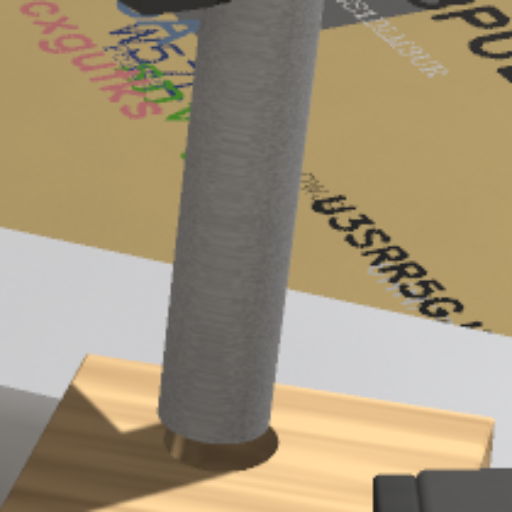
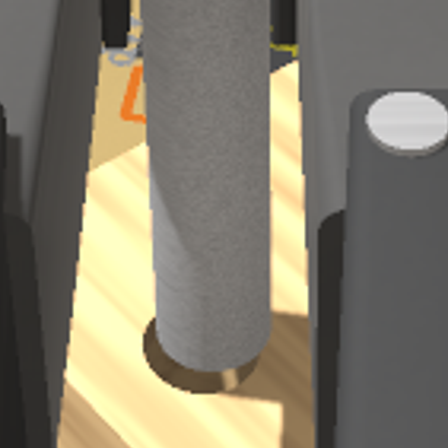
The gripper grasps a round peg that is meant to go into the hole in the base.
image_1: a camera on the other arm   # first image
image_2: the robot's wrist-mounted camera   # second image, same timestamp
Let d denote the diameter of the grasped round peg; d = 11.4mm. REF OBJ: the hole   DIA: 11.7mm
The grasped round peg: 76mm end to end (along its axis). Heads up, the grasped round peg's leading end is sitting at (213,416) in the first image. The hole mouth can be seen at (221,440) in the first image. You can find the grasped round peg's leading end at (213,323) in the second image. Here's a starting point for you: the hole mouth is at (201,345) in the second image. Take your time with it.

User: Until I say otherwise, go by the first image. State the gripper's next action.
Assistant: Swing the round peg's tail end 4.1° left and 4.6° towards the camera, pivoting on its lower end. Shift the round peg 0.9 mm right and 0.5 mm away from the camera. Then guide it straight in.

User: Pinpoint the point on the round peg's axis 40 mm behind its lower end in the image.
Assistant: (257,47)

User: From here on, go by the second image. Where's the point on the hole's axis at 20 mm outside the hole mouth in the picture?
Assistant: (218,193)

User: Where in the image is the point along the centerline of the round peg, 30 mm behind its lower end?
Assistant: (207,89)

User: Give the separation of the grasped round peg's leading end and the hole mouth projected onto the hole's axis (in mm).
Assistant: 3.2 mm

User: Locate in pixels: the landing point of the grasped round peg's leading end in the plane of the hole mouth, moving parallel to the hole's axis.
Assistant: (211,347)

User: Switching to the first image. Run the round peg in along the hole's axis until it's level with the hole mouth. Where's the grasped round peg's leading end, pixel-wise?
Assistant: (212,442)
